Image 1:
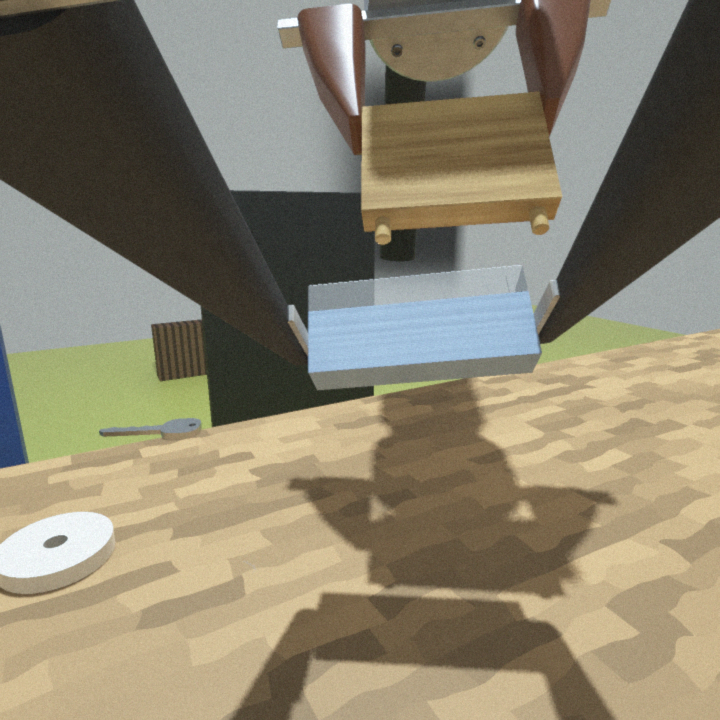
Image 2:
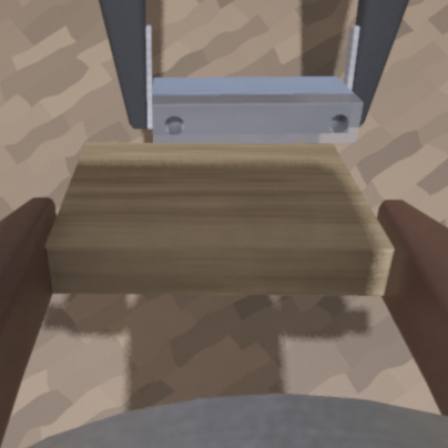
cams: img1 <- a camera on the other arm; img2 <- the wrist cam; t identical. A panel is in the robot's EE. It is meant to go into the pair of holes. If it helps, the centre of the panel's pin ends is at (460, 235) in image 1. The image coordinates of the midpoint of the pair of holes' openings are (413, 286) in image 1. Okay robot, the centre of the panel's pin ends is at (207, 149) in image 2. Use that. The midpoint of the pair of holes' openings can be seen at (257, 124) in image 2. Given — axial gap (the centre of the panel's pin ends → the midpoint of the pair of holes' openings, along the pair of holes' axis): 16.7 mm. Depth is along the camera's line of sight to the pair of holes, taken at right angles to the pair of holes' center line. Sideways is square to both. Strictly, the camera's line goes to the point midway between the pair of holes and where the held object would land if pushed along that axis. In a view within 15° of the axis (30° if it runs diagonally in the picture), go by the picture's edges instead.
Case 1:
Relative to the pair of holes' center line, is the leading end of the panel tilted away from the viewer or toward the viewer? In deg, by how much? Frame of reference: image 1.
1 degree toward

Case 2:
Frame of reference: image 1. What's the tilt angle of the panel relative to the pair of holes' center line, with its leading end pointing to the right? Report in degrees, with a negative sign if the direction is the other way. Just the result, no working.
-3

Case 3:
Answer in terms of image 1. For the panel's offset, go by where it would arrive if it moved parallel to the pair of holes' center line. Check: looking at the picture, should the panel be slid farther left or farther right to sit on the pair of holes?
Farther left

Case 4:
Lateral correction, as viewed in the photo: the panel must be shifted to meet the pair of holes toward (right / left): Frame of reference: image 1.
Left

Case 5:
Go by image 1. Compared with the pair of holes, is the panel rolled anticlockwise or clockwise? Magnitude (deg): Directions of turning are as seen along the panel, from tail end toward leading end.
0 degrees

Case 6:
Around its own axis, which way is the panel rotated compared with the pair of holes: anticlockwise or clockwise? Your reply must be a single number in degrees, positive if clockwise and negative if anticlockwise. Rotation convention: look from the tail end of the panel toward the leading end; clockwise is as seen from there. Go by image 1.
0
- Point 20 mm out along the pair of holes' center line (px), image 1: (408, 232)
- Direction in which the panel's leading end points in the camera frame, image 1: [-0.01, 0.90, -0.44]
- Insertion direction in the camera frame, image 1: [0.04, 0.90, -0.43]
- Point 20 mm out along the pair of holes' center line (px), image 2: (270, 152)
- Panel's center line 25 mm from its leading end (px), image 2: (211, 193)
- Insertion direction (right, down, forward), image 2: [-0.05, -0.49, 0.87]
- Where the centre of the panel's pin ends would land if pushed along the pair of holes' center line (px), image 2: (202, 126)
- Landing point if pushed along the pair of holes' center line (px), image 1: (468, 282)
